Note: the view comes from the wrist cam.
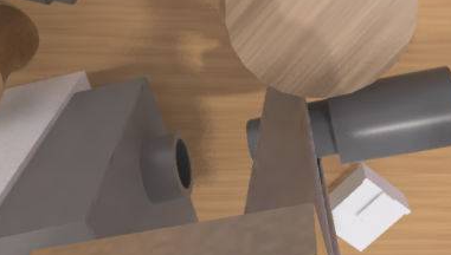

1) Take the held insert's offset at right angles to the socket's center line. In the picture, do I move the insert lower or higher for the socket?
Move it lower in the picture.
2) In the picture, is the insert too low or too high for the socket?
It's too high in the picture.
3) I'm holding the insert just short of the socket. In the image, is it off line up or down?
up
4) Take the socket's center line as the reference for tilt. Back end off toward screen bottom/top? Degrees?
Toward screen bottom, 2°
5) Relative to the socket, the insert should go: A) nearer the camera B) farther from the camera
B
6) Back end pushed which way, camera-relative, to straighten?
Away from the camera.
